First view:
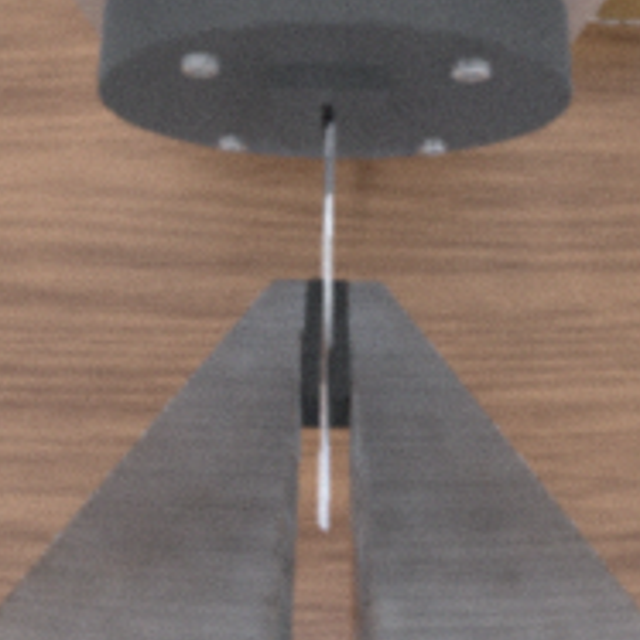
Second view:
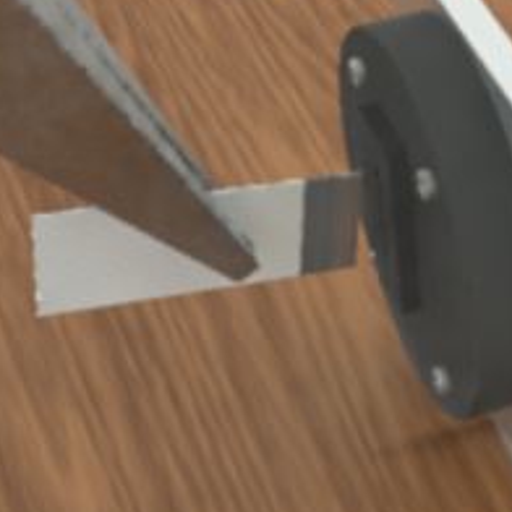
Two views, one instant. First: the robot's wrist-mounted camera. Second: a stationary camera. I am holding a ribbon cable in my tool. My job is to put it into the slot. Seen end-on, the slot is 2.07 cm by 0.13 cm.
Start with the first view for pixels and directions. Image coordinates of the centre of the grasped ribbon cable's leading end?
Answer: x=328, y=151
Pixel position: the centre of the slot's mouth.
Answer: x=328, y=124
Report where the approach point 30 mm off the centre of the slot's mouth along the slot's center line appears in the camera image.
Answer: x=325, y=331
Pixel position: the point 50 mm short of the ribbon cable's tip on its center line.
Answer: x=323, y=504
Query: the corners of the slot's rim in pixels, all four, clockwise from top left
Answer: x=323, y=104, x=333, y=104, x=332, y=141, x=324, y=140
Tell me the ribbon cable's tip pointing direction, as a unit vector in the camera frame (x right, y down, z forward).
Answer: [0.01, -0.97, 0.25]
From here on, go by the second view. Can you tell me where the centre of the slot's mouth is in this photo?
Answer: x=380, y=213
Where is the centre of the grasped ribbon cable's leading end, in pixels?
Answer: x=358, y=219
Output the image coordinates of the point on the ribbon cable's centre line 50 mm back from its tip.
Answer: x=55, y=264
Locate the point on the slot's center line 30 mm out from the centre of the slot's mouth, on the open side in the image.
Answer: x=207, y=258
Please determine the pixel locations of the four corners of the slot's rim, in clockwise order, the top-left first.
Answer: x=374, y=162, x=377, y=167, x=386, y=261, x=384, y=257
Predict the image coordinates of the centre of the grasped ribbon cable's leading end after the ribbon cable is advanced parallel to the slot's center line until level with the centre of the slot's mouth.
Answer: x=381, y=214
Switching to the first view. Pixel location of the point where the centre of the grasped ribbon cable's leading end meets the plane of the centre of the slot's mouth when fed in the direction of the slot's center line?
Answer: x=328, y=124
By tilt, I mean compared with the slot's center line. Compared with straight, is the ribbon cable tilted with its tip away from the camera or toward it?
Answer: It's tilted with its tip away from the camera.
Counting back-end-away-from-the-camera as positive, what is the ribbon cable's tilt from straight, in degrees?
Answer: -8 degrees
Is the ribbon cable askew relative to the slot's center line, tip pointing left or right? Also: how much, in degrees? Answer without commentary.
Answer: 0 deg
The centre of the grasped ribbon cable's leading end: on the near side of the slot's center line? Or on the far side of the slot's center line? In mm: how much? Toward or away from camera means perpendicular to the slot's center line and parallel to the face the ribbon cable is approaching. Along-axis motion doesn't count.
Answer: 0 mm
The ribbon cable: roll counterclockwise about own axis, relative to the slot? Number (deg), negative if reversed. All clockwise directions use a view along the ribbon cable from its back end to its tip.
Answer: -2
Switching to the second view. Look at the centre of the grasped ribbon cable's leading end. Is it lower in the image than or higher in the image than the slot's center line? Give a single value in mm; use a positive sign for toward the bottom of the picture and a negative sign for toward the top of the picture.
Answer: 0
